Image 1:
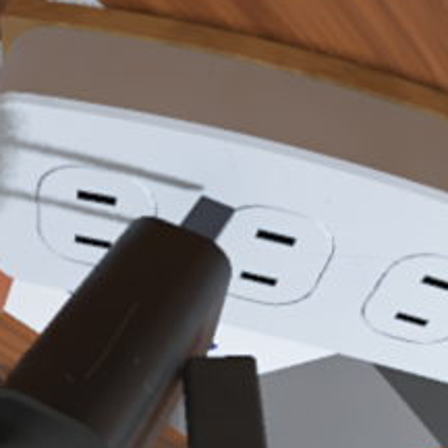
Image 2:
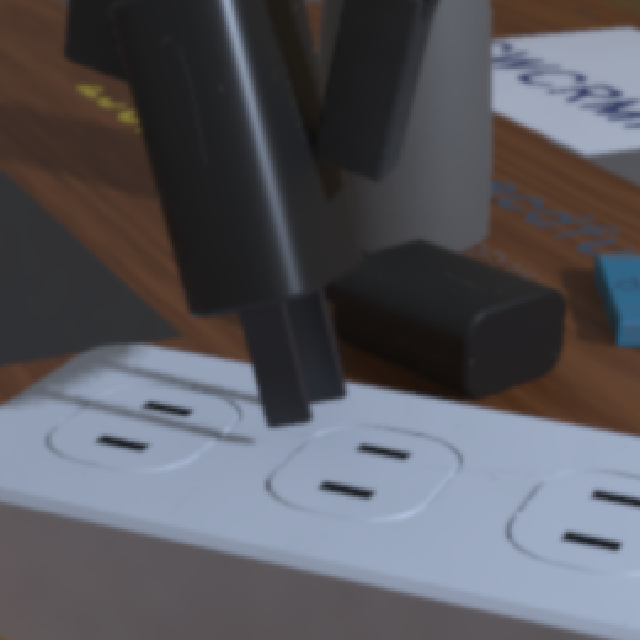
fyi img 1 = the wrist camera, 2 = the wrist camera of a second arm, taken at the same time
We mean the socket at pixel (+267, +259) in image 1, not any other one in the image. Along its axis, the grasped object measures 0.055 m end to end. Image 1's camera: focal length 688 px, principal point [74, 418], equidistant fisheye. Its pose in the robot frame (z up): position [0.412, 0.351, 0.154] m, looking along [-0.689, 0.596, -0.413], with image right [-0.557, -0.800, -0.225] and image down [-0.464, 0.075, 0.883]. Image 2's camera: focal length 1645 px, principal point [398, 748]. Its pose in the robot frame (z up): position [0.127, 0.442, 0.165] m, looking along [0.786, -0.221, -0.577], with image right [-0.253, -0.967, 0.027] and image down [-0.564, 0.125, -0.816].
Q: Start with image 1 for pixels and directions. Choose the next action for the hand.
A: Swing the grasped object's tail end 17° to the right and 9° away from the viewer, pivoting on its leading end. Turn it 3° clockwise, as seen from its tail end. Shift the grasped object 10.4 mm to the right and 9.2 mm away from the viewer. Then guide it straight in.
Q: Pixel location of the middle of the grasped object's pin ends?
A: [212, 230]
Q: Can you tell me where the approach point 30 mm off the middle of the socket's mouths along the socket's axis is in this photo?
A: [252, 398]
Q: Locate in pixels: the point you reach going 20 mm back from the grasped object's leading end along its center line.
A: [164, 301]
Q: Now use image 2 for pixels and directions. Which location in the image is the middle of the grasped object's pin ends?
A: [308, 413]
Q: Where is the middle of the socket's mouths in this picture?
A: [365, 470]
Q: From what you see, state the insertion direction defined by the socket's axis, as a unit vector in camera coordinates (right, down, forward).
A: [-0.03, 0.82, 0.58]
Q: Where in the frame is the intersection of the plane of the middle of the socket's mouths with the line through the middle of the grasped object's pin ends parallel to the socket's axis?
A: [308, 433]
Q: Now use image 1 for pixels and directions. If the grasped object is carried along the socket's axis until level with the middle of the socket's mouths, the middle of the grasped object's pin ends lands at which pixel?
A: [214, 218]
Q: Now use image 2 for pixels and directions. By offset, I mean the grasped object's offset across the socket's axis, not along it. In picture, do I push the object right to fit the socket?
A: Yes
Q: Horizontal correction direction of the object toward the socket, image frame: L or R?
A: R
